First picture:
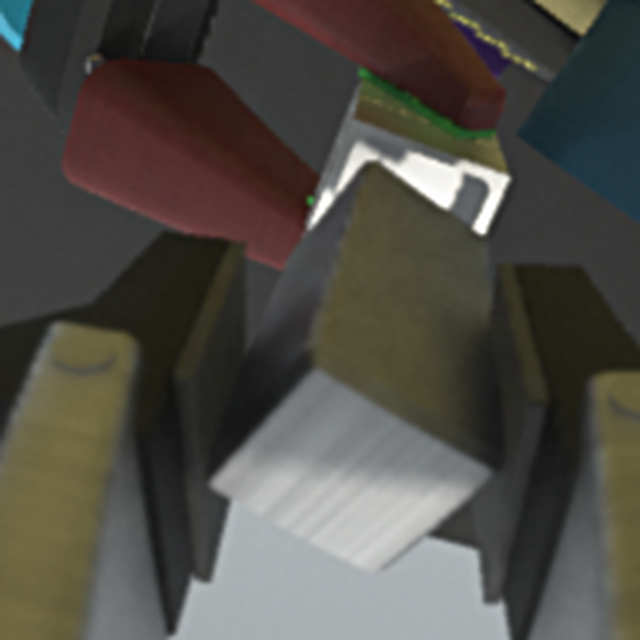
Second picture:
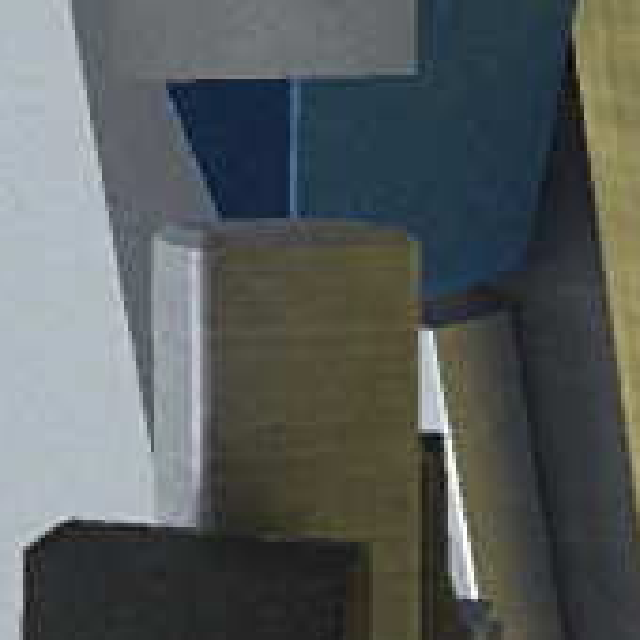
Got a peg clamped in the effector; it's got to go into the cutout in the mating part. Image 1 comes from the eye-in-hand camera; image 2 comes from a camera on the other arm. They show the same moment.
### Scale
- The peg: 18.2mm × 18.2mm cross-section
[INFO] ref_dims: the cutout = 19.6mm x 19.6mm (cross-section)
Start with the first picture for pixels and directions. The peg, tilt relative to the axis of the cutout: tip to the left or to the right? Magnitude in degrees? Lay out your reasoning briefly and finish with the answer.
Tip at (387, 248)
30 mm back along its center line: (361, 395)
If it were straight, that would be at (381, 399)
The difference has a component of 20.4 px to the left
At about 11.38 px/mm, that's 20.4 / 11.38 = 1.8 mm
Its tail end leans asin(1.8 / 30) = 3° that way, so its tip points to the right
Answer: 3° right

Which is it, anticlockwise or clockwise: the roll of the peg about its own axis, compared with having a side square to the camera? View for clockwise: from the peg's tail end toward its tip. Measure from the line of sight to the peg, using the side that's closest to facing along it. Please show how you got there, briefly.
Across its tip, its midline runs from (334, 211) to (439, 283)
Square to the camera, that would run from (323, 236) to (451, 259)
So it's rolled about 27° clockwise
Answer: clockwise

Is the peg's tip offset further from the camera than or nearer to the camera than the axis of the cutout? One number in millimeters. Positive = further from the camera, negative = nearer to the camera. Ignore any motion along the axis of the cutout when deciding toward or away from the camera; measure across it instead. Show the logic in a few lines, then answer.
The first picture: tip at (387, 248), cutout at (401, 220)
The second picture: tip at (279, 225), cutout at (264, 74)
Let g be the gap along the axis, d the offset away from the first picture's camera, and s the offset to the right in the first picture
s ≈ -1.7 mm
In the first picture it looks 3.5 mm out along the axis: 0.42 g + 0.91 d + 0.02 s = 3.5
In the second picture it looks 12.2 mm out along the axis: 1.0 g - 0.01 d - 0.03 s = 12.2
Solving: g = 12.1 mm, d = -1.7 mm
Answer: -1.7

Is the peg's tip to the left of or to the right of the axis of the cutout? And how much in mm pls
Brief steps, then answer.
Tip at (387, 248), cutout at (401, 220)
Gap along the axis ≈ 12.2 mm
Pushed straight in, it lands at (389, 208)
Its miss has a component of 12.5 px to the left
Scale that way ≈ 7.34 px/mm
Offset = 12.5 / 7.34 = 1.7 mm
Answer: 1.7 mm left

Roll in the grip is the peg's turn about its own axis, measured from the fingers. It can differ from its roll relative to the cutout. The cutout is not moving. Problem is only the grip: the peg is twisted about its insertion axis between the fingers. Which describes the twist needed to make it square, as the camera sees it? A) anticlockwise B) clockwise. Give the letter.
A

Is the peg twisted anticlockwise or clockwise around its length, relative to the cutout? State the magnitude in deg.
15° clockwise

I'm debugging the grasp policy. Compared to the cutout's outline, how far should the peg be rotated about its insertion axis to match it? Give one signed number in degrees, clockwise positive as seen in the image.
-15°
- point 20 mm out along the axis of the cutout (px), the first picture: (400, 293)
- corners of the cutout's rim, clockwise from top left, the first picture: (359, 132), (495, 182), (440, 299), (310, 254)
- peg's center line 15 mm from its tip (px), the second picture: (280, 408)
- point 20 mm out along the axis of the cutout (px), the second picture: (268, 315)
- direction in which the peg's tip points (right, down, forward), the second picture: [-0.01, -1.00, -0.07]
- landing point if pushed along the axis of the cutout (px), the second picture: (277, 74)
